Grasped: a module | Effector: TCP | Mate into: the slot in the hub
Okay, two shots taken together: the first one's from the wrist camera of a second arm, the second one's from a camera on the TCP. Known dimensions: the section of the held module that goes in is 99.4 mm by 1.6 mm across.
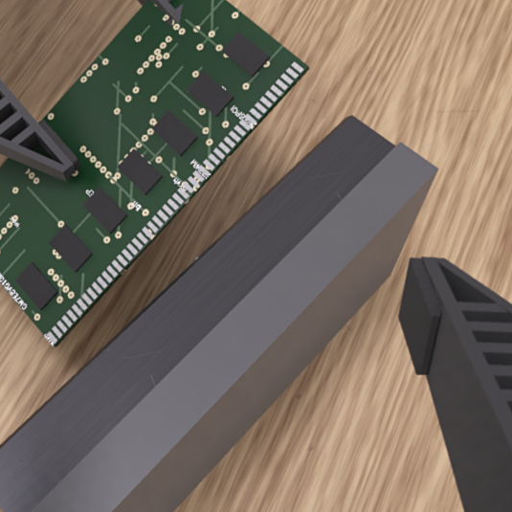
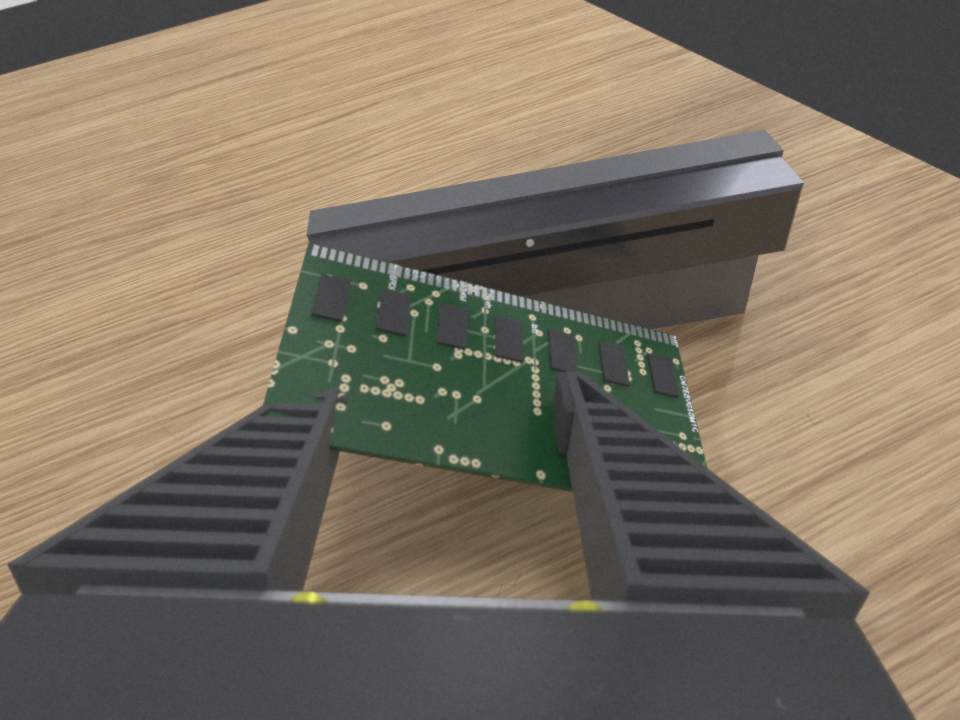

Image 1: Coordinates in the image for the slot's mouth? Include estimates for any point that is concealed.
(198, 267)
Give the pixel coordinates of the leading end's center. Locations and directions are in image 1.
(180, 209)
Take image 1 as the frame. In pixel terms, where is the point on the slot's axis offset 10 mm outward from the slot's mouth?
(169, 243)
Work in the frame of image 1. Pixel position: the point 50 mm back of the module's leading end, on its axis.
(69, 100)
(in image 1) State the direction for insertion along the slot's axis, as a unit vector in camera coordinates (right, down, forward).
[0.74, 0.60, -0.31]
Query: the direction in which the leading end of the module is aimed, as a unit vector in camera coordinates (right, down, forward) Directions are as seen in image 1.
[0.65, 0.64, -0.42]
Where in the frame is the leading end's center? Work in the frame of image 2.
(504, 294)
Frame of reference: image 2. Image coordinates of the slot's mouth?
(531, 254)
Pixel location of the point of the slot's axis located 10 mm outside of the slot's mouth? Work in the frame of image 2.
(537, 277)
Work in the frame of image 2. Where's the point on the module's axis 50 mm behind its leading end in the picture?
(507, 468)
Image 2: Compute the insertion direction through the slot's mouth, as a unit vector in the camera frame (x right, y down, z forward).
[-0.10, -0.72, 0.69]
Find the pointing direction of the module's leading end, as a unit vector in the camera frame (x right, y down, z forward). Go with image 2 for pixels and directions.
[0.01, -0.78, 0.62]
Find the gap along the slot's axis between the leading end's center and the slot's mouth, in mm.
14.9 mm
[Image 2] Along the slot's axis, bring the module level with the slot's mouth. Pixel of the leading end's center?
(497, 259)
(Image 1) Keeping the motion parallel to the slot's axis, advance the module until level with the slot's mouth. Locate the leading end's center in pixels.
(222, 243)
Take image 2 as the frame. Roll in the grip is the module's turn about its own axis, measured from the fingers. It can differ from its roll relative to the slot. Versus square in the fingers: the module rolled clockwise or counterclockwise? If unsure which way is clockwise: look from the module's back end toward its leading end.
clockwise
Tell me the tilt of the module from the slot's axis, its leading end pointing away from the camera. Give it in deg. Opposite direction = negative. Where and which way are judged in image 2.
-4
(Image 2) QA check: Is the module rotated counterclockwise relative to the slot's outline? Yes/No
No
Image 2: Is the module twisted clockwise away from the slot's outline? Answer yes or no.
Yes
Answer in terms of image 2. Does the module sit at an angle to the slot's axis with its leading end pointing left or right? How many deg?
right, 8°
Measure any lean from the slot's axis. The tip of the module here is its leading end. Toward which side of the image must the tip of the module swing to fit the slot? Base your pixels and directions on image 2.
Left
